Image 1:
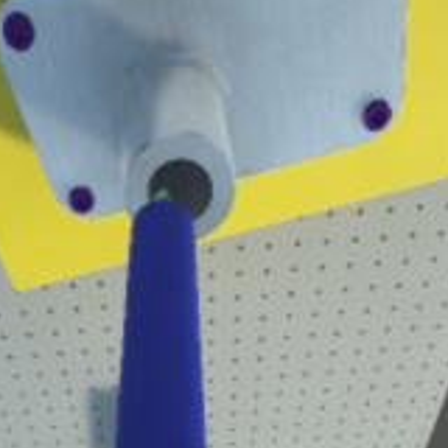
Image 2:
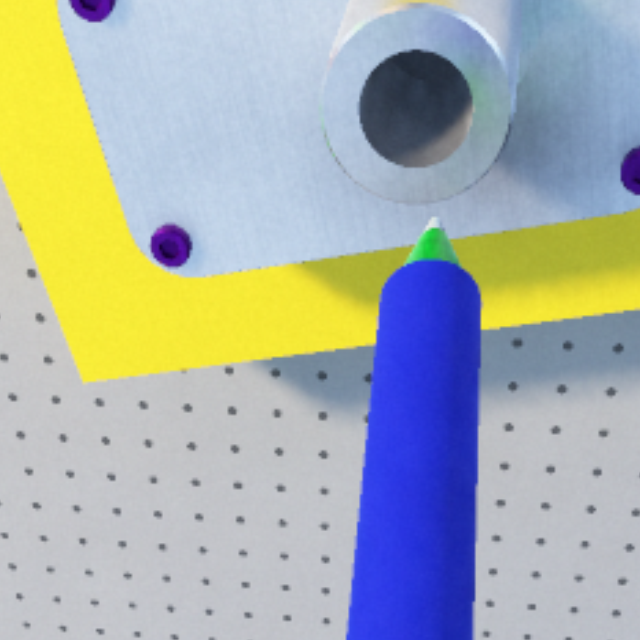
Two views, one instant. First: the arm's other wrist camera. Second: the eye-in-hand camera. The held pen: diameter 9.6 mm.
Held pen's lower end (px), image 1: (163, 192)
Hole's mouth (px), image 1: (180, 192)
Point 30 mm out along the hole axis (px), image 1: (192, 298)
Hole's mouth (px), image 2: (415, 110)
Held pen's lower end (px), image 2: (435, 221)
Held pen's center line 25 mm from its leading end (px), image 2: (425, 380)
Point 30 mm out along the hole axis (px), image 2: (385, 248)
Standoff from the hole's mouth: 11.1 mm
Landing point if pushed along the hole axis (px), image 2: (443, 173)
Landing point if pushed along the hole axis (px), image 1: (159, 157)
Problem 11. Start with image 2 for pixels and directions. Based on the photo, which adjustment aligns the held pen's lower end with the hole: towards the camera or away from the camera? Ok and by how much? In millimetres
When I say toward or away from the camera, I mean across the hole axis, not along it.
5.8 mm towards
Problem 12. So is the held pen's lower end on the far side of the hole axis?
Yes
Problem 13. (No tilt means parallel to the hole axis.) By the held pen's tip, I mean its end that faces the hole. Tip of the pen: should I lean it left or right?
Right.
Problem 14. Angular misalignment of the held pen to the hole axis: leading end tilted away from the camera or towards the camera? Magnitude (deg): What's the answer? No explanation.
6 degrees towards
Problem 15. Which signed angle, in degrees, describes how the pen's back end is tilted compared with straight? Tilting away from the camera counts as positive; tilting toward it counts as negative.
+6°
